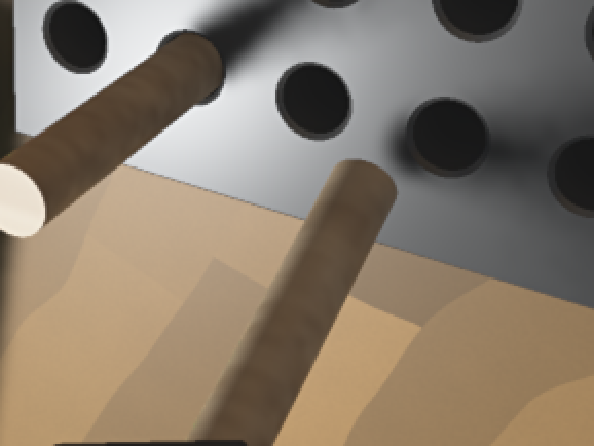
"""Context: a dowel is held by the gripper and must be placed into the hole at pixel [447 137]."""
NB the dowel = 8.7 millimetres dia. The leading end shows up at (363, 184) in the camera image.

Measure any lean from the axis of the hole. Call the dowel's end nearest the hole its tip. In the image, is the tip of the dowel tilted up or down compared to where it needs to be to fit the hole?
up
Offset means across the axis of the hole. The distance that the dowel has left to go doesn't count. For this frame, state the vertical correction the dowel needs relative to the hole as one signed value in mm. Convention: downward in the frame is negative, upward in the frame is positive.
+5.0 mm
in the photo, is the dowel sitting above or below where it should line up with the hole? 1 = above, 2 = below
2
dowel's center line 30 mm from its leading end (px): (268, 368)
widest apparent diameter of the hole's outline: 76 px
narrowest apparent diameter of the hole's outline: 68 px
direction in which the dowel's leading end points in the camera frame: [0.44, -0.75, 0.49]
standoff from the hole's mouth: 7.5 mm
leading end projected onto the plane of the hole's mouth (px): (384, 161)
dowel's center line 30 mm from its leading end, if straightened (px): (264, 299)
